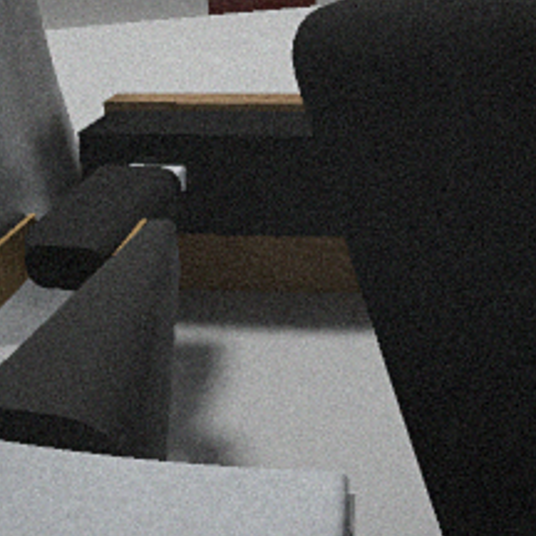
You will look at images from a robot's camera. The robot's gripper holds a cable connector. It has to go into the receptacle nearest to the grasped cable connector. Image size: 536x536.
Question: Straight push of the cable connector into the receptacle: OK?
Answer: Yes. It's lined up and straight, so slide it straight in.
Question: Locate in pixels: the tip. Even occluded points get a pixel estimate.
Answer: [148, 177]
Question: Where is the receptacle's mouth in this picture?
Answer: [156, 169]
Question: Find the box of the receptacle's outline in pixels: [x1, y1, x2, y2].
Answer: [119, 156, 193, 182]
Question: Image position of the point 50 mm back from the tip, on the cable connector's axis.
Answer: [66, 267]
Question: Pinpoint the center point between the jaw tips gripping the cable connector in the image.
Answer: [90, 242]
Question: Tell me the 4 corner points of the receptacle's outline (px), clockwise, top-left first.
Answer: [119, 156], [191, 157], [193, 182], [121, 180]
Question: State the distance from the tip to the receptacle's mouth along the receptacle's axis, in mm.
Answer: 6.4 mm
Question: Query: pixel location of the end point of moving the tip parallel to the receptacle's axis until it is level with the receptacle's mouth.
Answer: [156, 169]
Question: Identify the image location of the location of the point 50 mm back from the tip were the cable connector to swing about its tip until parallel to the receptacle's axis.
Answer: [65, 265]
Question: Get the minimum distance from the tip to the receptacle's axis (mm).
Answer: 0.0 mm
